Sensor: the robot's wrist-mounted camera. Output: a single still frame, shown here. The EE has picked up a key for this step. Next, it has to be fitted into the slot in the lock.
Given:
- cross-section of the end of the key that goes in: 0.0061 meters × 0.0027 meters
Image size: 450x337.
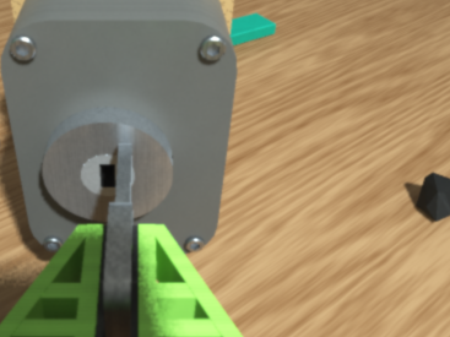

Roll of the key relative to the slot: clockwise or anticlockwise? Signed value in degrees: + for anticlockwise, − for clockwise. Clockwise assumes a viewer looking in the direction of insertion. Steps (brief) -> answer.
Across its tip, its midline runs from (119, 147) to (132, 147)
Matched to the slot, that would run from (119, 147) to (132, 147)
So it's rolled about 0°
So: 0

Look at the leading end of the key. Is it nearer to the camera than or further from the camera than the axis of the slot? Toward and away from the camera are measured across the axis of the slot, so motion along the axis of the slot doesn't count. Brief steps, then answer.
Tip at (125, 147), slot at (107, 175)
Gap along the axis ≈ 0.2 mm
Pushed straight in, it lands at (125, 146)
Its miss has a component of 30.1 px nearer to the camera
Scale that way ≈ 3.56 px/mm
Offset = 30.1 / 3.56 = 8.5 mm
So: nearer
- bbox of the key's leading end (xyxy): [119, 143, 132, 150]
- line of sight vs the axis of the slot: 41 degrees
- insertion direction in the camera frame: [0.00, -0.62, 0.78]
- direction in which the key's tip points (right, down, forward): [0.00, -0.62, 0.78]
